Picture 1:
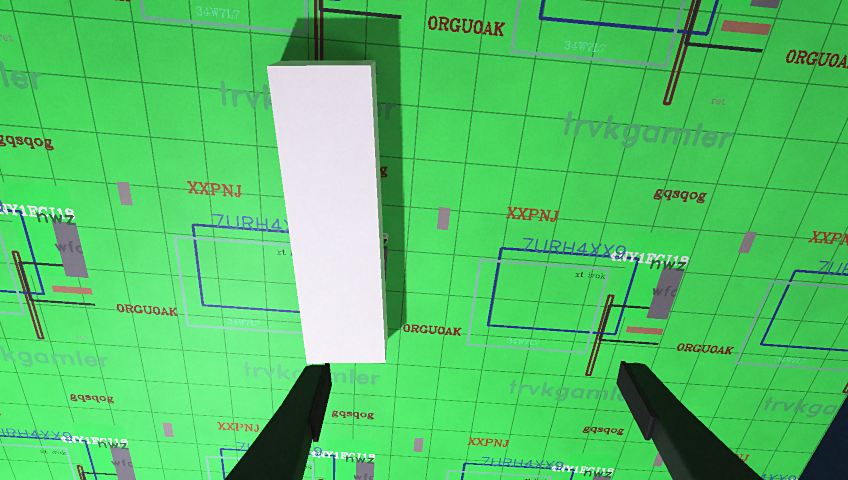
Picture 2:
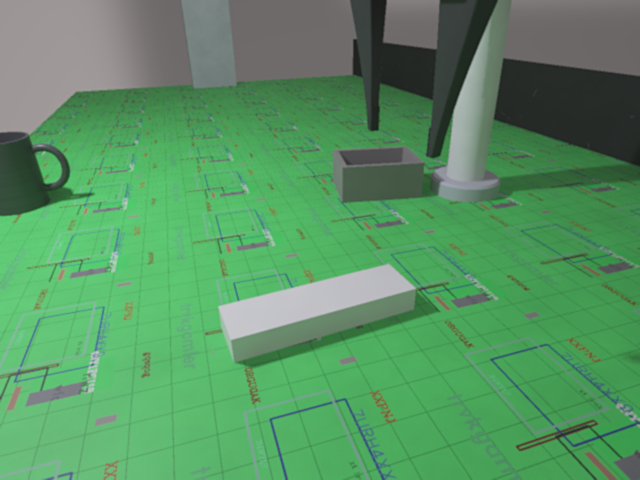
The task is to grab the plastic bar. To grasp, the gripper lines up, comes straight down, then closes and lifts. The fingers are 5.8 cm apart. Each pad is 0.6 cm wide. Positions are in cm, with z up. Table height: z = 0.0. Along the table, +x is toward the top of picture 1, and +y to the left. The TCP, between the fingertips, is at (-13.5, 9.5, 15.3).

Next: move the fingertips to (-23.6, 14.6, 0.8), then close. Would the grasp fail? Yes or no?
No
